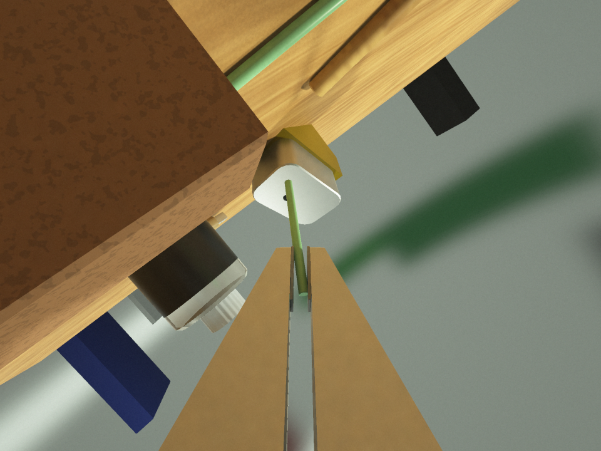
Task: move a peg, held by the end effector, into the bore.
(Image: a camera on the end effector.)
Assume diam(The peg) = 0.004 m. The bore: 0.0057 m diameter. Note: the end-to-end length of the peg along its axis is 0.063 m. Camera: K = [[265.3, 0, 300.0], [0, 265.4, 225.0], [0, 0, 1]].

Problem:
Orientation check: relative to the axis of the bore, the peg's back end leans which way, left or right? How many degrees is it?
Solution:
1° left
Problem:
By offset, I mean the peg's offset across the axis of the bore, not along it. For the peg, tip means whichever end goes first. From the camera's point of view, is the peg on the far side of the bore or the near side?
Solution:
The near side
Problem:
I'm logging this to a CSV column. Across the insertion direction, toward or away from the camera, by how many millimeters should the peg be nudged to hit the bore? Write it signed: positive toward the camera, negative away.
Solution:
-21.9
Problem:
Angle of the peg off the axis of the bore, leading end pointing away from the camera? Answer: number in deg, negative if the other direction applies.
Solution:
0
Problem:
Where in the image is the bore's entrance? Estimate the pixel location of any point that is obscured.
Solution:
(287, 197)
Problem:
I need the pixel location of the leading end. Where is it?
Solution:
(288, 182)
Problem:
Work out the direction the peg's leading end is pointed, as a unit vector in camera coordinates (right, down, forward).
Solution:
[-0.12, -0.79, 0.60]
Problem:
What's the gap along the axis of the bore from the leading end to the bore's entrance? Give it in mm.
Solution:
9.6 mm
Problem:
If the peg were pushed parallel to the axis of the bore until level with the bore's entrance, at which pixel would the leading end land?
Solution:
(286, 170)
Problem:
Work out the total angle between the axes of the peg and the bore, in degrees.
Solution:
1
